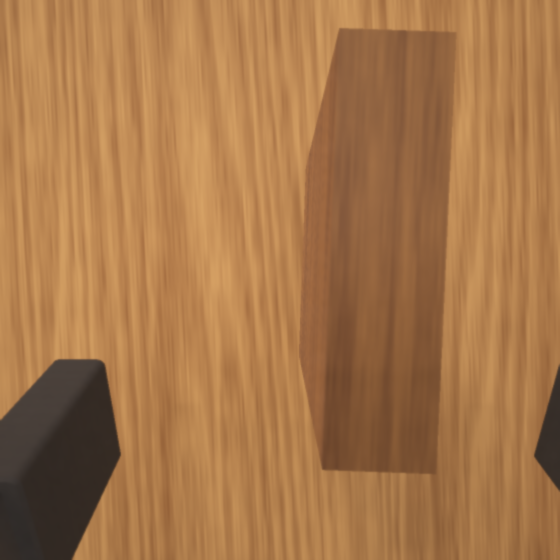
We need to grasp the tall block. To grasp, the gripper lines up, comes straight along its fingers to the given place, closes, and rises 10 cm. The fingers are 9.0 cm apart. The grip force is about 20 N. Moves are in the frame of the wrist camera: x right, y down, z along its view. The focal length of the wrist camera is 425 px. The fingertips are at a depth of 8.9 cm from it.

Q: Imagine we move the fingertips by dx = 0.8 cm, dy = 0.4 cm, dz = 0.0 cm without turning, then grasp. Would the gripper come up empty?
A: No.
